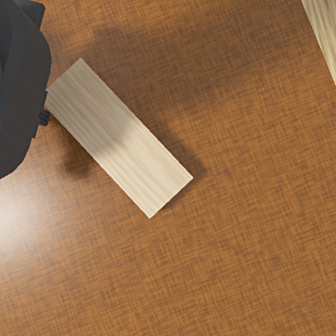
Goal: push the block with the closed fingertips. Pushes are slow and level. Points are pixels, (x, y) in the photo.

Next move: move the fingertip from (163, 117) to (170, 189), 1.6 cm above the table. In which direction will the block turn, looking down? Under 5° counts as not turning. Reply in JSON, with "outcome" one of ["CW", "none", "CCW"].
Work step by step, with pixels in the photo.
In the photo, it goes mostly down.
The center of mass is at (117, 139).
The push's line passes right of the center of mass.
Pushing down, right of the center of mass, turns it clockwise.
Answer: {"outcome": "CW"}
